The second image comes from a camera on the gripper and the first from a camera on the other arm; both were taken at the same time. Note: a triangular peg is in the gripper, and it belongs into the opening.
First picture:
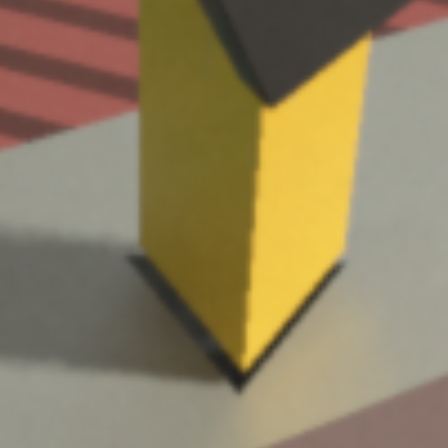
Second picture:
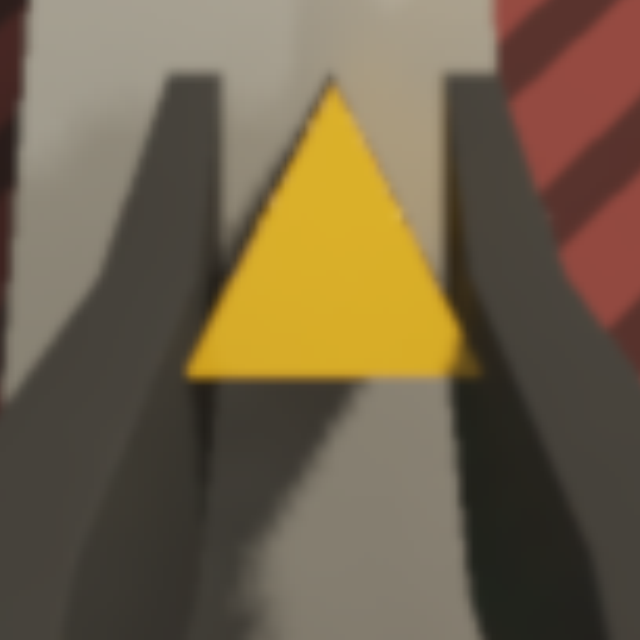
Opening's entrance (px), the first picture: [236, 301]
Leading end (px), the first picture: [242, 286]
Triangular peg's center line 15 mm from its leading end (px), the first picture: [251, 146]
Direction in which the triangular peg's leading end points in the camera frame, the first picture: [-0.04, 0.71, 0.71]
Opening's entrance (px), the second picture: [329, 210]
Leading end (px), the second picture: [332, 208]
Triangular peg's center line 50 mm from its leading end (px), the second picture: [333, 258]
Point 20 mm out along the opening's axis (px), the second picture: [329, 225]
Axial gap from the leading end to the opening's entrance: 2 mm
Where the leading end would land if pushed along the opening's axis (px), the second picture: [332, 206]
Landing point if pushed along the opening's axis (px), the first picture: [240, 302]
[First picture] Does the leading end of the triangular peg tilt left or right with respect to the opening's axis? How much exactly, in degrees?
0°
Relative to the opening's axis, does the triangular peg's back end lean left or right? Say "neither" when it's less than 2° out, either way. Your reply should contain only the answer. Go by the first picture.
neither
